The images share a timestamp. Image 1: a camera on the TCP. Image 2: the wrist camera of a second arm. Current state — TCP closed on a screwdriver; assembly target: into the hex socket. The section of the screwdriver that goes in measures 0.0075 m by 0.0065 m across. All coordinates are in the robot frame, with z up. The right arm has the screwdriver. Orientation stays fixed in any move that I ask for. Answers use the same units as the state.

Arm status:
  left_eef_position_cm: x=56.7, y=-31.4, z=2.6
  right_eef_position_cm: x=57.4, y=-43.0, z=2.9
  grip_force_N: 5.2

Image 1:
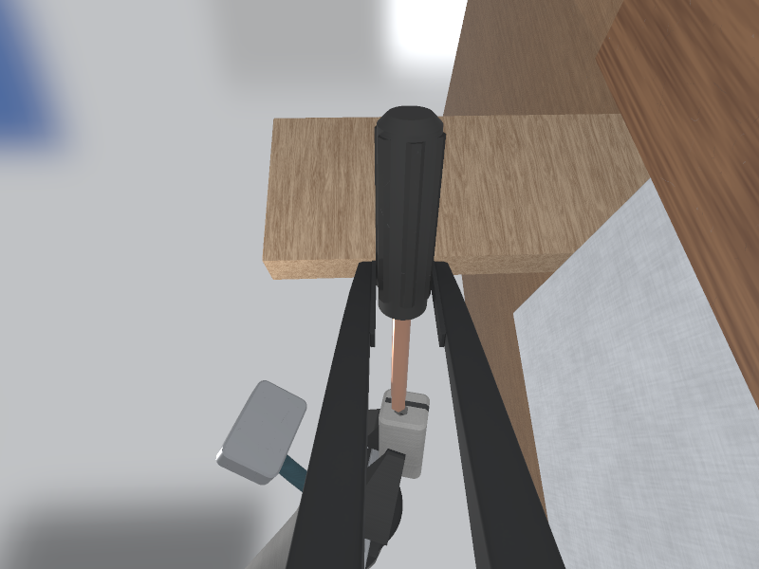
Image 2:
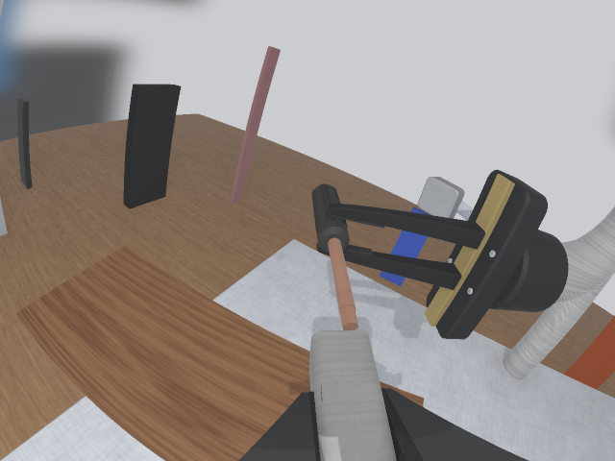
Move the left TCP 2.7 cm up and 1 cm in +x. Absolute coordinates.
x=57.7, y=-31.4, z=5.3
